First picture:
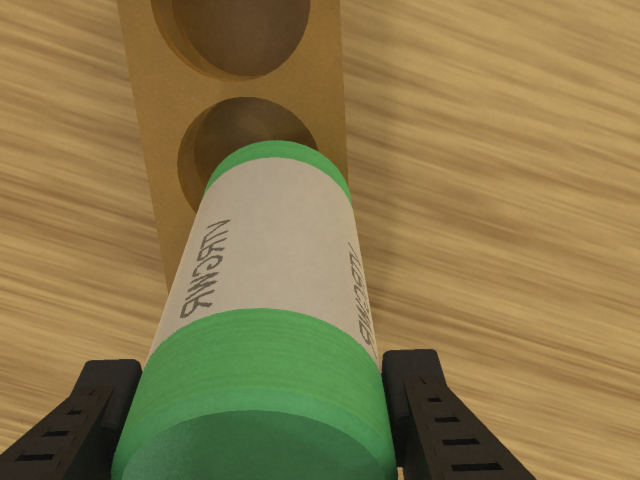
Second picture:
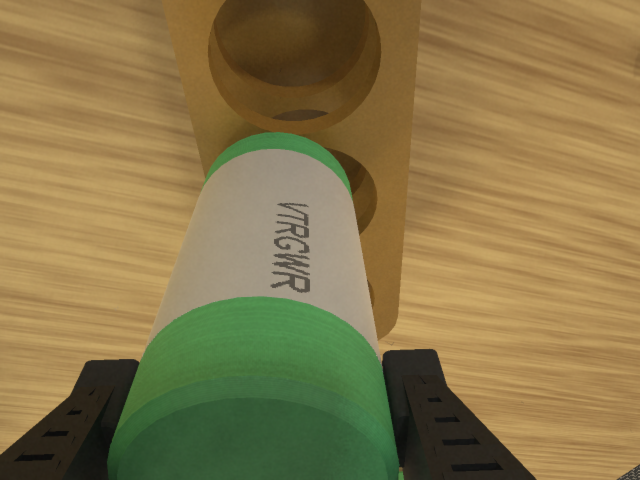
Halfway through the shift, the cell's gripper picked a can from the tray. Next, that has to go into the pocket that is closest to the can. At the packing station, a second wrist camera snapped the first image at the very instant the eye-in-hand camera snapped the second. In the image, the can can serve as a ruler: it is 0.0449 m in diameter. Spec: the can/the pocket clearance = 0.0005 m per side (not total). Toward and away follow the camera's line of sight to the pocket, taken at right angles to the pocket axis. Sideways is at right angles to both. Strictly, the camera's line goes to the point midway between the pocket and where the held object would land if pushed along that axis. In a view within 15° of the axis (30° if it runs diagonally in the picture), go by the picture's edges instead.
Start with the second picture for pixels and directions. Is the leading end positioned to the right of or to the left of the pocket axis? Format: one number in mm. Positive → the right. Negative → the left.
-9
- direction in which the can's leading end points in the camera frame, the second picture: [-0.03, -0.52, 0.85]
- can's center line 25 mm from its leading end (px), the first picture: (275, 250)
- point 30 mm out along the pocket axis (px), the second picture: (314, 271)
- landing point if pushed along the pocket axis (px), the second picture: (277, 184)
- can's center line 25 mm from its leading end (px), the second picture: (274, 243)
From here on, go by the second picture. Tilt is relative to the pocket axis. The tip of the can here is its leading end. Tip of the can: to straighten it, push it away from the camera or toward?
Toward
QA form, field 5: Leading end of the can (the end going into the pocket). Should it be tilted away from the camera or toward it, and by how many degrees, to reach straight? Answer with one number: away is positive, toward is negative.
-12°
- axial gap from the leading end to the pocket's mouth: 8 mm
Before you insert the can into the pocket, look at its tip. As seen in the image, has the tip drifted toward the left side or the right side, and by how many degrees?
The right side, 2 degrees
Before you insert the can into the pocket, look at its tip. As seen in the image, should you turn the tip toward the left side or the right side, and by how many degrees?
The left side, 2 degrees
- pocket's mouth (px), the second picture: (308, 205)
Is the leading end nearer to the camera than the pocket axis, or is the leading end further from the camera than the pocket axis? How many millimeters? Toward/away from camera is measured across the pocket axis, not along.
10 mm nearer
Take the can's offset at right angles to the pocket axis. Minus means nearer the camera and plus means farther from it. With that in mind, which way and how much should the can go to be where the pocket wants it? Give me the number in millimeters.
+10 mm
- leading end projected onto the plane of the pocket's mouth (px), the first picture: (280, 199)
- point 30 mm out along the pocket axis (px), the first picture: (233, 196)
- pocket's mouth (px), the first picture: (249, 171)
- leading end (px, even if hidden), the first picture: (278, 207)
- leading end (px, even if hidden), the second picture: (278, 200)
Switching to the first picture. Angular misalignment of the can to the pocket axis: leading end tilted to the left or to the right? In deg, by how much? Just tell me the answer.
8° left
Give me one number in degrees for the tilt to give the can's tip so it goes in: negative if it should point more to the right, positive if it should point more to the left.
-8°
